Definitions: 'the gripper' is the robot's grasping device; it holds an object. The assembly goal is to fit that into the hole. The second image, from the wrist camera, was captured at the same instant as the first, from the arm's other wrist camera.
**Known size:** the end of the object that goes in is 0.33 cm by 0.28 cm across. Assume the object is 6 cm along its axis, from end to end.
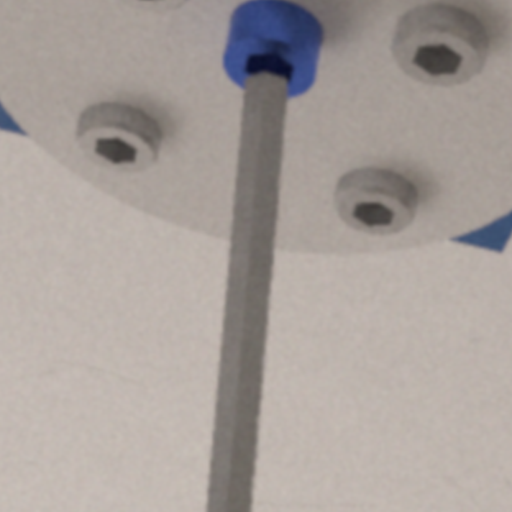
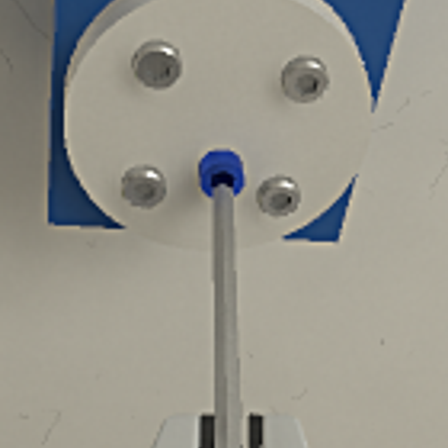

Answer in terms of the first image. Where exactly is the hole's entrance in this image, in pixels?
(269, 69)
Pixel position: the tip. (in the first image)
(266, 82)
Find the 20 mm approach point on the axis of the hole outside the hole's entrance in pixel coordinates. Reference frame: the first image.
(220, 322)
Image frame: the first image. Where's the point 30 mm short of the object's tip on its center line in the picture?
(229, 504)
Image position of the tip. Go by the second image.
(223, 192)
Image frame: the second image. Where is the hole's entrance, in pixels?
(222, 181)
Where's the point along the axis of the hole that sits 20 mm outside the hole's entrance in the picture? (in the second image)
(236, 273)
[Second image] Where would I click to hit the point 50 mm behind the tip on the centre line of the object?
(228, 427)
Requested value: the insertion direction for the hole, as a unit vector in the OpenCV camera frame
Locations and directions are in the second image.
[-0.15, -0.72, 0.68]
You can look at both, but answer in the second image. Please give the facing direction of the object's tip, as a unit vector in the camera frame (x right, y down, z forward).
[-0.07, -0.63, 0.77]
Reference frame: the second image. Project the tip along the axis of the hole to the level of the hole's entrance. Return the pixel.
(222, 185)
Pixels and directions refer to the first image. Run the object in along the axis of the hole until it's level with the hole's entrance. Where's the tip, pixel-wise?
(270, 62)
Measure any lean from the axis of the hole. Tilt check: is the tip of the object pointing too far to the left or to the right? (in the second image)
right
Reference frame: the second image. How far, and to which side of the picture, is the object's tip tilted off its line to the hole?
4° to the right
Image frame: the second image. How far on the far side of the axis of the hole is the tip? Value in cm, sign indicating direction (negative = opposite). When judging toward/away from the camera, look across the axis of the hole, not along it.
0.07
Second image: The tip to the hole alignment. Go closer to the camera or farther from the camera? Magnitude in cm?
closer, 0.07 cm
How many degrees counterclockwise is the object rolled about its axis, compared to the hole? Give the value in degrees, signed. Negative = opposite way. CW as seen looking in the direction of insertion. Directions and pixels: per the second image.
12
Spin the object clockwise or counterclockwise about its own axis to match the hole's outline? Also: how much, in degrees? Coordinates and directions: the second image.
clockwise, 12°
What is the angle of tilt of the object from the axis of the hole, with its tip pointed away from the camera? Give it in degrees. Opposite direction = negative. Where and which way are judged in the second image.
8
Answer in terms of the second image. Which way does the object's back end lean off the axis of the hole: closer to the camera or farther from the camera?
closer
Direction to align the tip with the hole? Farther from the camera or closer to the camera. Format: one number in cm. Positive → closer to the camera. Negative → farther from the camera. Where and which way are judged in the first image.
-0.08
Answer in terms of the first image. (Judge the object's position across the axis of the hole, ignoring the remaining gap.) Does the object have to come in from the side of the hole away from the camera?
No
